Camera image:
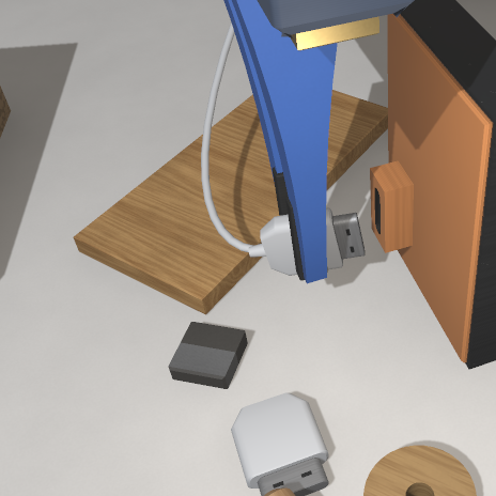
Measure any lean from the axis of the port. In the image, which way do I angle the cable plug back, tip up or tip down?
Tip up
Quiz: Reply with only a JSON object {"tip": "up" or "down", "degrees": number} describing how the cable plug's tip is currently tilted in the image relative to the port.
{"tip": "down", "degrees": 6}
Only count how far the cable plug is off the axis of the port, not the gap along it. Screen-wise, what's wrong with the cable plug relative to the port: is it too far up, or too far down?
It's too far down on the screen.
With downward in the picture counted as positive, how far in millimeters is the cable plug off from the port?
+6.4 mm
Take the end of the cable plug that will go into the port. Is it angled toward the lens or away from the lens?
Toward the lens
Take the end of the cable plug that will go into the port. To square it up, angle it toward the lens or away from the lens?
Away from the lens
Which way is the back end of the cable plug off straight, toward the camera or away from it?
Away from the camera, by 17°.
